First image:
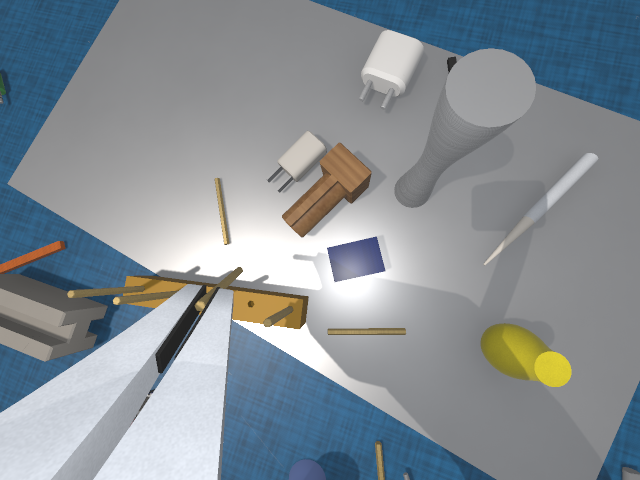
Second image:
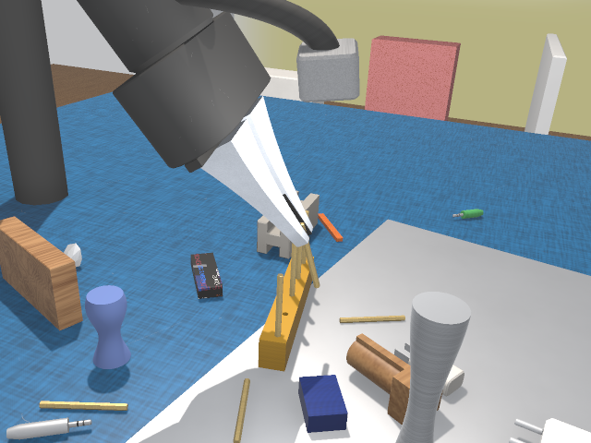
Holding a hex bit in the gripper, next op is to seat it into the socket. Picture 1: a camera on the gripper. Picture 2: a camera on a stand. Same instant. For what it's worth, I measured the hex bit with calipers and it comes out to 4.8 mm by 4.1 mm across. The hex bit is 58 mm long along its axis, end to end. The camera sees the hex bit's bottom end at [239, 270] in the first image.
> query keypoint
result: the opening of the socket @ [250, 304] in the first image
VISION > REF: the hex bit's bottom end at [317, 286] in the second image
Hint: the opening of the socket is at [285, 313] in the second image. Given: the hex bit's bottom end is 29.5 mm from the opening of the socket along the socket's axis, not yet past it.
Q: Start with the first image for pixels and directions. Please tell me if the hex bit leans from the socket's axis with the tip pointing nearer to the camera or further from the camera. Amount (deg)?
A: 5° further
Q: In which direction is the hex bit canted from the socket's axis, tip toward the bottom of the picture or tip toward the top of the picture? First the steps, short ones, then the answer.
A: Tip at [239, 270]
50 mm back along its center line: [207, 299]
If it were straight, that would be at [192, 268]
The difference has a component of 32.2 px toward the bottom of the picture
At about 2.34 px/mm, that's 32.2 / 2.34 = 13.8 mm
Its back end leans asin(13.8 / 50) = 16° that way, so its tip points toward the top of the picture
=> up
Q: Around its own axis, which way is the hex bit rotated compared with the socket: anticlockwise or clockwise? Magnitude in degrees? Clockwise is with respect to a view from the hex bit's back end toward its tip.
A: Unclear from this view: somewhere between 34° clockwise and 2° anticlockwise. A closer look or another angle would help.
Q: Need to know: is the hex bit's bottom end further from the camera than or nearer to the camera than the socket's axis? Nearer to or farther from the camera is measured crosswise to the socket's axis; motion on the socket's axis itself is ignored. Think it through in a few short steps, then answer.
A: The first image: tip at [239, 270], socket at [250, 304]
The second image: tip at [317, 286], socket at [285, 313]
Let g be the gap along the axis, d the offset away from the first image's camera, and s the offset downward in the first image
s ≈ -22.9 mm
In the first image it looks 1.4 mm out along the axis: 0.36 g + 0.92 d + 0.14 s = 1.4
In the second image it looks 21.8 mm out along the axis: 0.82 g + 0.57 d - 0.05 s = 21.8
Solving: g = 29.8 mm, d = -6.7 mm
=> nearer
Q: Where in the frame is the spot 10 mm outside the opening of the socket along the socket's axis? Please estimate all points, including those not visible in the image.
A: [245, 305]
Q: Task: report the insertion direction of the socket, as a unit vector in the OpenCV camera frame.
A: [0.11, 0.12, 0.99]
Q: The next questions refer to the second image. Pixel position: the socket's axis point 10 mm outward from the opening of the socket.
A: [285, 303]
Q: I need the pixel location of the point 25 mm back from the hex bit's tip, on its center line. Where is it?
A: [310, 260]
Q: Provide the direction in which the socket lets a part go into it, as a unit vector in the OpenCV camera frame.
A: [-0.05, 0.90, 0.42]
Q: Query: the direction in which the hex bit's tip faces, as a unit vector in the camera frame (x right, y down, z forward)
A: [0.22, 0.83, 0.51]
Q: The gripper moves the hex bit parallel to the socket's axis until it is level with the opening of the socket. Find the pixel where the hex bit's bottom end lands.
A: [314, 318]
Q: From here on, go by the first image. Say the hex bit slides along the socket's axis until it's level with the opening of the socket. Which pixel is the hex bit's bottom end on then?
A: [256, 270]
